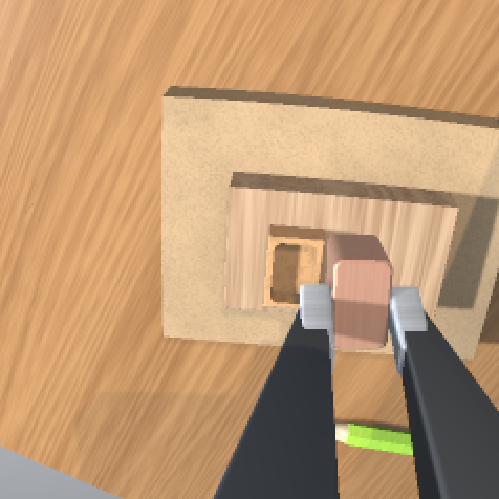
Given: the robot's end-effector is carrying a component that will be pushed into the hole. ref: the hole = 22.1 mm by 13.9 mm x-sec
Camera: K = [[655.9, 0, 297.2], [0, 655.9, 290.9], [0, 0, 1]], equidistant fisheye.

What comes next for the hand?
Tilt the component's back end 2.1° left and 9.9° to the far side, pivoting on its leading end. Roll it 4.1° clockwise, as seen from its back end. Move the component 16.7 mm left and 22.5 mm to the far side. Then guide it straight in.
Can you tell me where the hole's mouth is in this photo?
[293, 274]
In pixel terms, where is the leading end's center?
[352, 274]
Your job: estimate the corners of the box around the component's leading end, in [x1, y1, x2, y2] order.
[327, 235, 377, 311]
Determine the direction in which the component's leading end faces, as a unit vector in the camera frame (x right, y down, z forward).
[-0.02, -0.35, 0.93]
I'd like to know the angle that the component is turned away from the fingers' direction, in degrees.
12.3°
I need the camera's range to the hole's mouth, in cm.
21.4 cm
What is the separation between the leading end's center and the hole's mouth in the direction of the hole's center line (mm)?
41.7 mm
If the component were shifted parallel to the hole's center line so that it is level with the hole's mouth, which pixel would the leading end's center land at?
[342, 208]
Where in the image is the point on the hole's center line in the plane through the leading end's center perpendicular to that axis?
[292, 350]
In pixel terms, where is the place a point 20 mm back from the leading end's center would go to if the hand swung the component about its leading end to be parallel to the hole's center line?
[358, 317]
